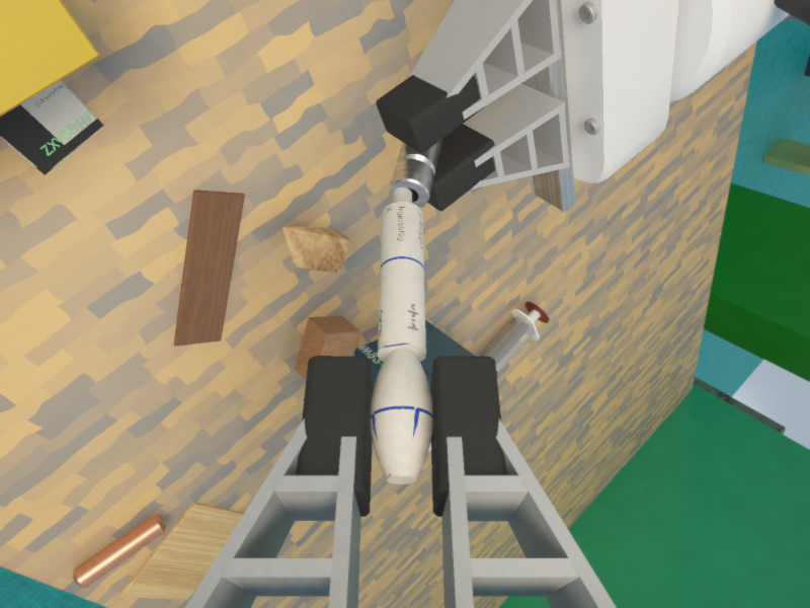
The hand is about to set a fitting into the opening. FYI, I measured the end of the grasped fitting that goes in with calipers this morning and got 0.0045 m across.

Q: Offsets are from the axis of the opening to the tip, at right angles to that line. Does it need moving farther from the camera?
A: Yes.

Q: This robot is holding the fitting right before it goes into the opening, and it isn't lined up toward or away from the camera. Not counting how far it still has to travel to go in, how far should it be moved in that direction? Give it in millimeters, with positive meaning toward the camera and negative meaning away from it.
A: -11 mm

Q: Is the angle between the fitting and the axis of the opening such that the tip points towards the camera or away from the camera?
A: Away

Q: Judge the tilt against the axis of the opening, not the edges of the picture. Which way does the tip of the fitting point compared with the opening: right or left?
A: Left

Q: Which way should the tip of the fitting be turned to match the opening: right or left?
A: Right

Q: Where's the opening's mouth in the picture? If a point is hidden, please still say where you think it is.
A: (408, 195)

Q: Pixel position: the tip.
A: (402, 194)

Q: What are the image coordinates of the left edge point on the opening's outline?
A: (399, 192)

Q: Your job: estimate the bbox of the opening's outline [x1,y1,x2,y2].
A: [399, 187, 418, 202]

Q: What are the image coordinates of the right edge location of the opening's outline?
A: (418, 197)

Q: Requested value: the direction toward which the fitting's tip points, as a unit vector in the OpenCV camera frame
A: [0.00, -0.83, 0.55]

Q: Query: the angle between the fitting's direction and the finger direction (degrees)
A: 0

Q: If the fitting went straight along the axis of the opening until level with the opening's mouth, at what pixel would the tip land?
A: (410, 161)
